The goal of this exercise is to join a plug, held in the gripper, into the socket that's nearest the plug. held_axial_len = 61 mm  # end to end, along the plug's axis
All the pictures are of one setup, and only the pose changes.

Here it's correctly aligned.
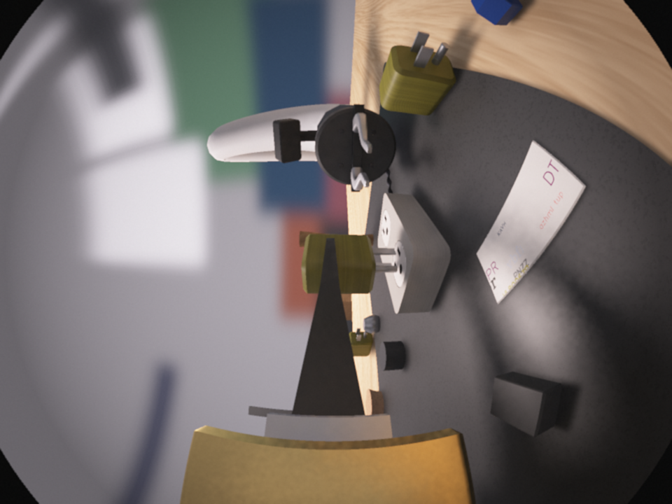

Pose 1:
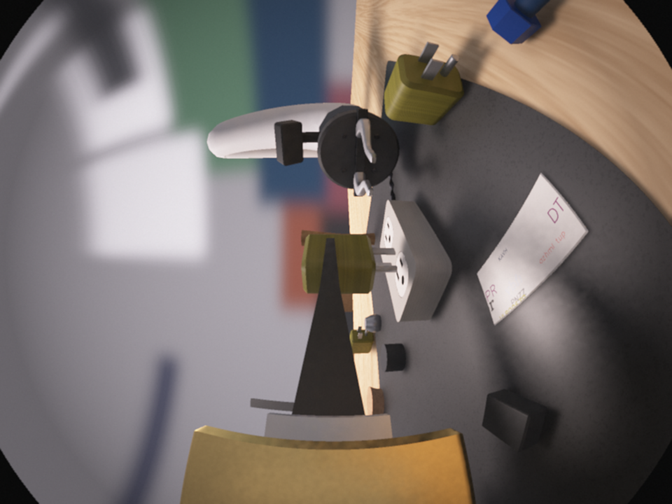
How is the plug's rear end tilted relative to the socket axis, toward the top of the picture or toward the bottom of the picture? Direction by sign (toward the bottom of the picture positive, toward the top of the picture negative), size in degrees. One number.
0
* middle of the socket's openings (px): (400, 274)

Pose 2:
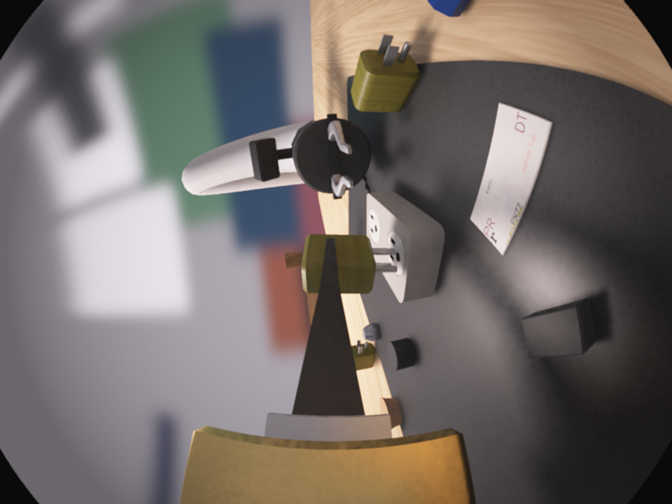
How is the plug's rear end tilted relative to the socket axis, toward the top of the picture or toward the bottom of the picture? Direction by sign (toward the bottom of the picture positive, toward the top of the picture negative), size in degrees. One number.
-8
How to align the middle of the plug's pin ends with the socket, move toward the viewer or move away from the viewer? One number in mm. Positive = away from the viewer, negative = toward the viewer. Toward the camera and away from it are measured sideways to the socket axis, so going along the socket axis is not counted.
2.5
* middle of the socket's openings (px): (394, 252)

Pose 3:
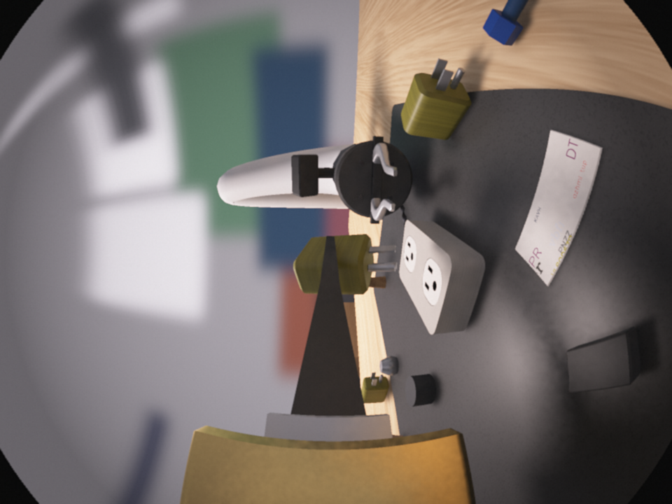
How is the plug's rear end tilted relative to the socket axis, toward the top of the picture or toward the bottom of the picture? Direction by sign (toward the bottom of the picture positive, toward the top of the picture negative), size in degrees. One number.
1
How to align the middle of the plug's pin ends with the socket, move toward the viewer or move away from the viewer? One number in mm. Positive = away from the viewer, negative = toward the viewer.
4.9
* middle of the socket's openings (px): (431, 281)

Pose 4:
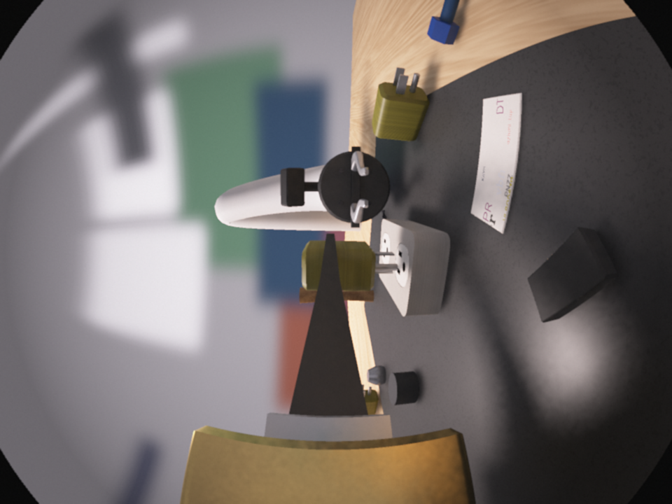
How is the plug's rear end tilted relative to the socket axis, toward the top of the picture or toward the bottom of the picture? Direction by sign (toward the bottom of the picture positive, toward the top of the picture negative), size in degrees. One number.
0
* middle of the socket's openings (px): (401, 264)

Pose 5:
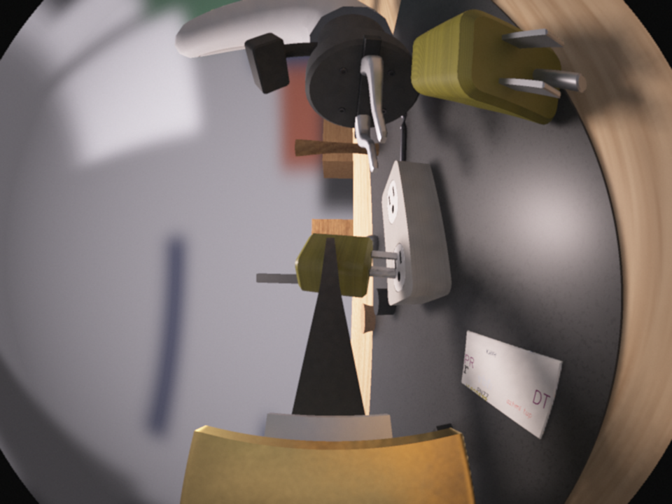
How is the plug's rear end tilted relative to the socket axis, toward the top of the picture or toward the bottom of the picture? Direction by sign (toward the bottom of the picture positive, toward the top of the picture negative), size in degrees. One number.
-5
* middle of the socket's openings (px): (398, 267)

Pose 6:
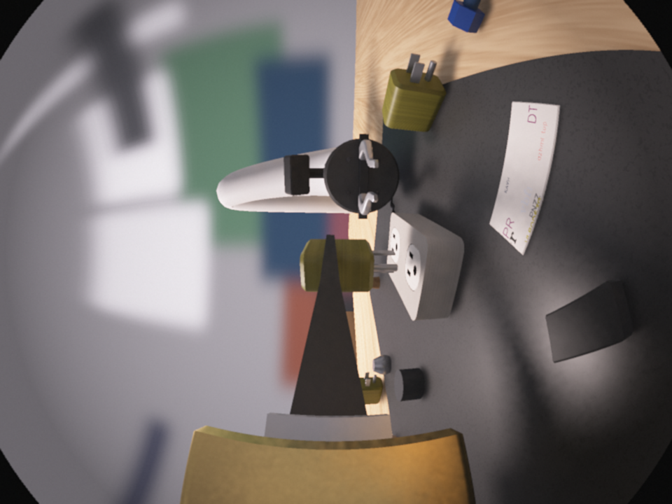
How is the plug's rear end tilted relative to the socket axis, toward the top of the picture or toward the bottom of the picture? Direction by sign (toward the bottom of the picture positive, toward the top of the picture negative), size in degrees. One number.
0
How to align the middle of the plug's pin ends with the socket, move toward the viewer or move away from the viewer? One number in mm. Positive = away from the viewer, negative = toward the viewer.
-4.3
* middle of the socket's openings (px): (412, 267)

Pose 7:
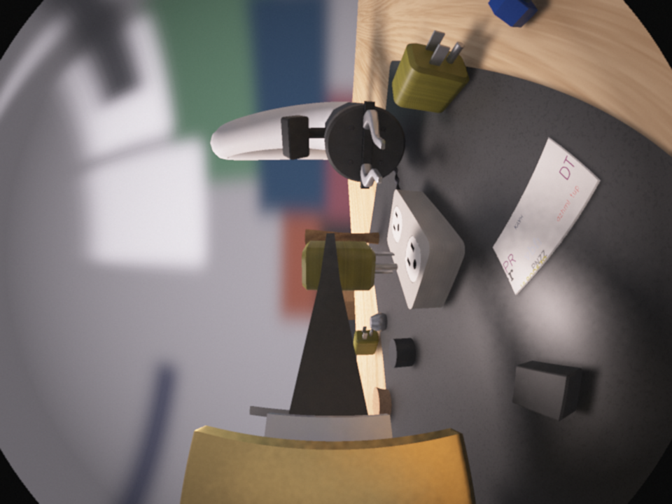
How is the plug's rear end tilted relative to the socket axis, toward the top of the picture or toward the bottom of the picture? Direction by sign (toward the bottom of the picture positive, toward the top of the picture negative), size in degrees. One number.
0
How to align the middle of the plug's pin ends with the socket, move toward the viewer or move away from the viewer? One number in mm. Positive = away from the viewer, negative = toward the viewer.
-2.0
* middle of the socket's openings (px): (412, 259)
